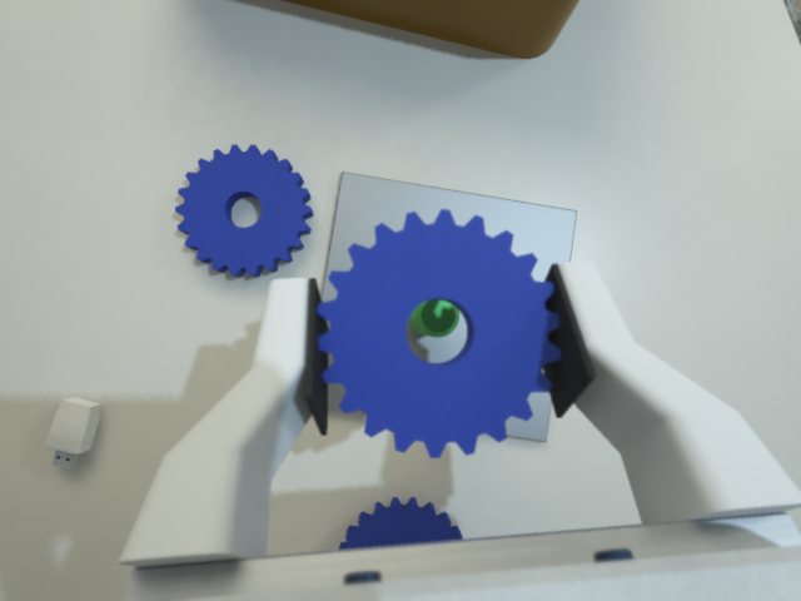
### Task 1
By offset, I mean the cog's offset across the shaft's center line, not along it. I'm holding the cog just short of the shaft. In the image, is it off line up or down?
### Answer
down

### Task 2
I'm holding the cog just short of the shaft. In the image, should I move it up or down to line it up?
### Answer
up

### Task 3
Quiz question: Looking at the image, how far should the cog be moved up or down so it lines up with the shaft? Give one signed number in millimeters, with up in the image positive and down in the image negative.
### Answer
+4.6 mm

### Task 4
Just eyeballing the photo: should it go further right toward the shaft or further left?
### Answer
It should go further right.

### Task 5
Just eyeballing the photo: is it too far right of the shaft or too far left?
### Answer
It's too far left.
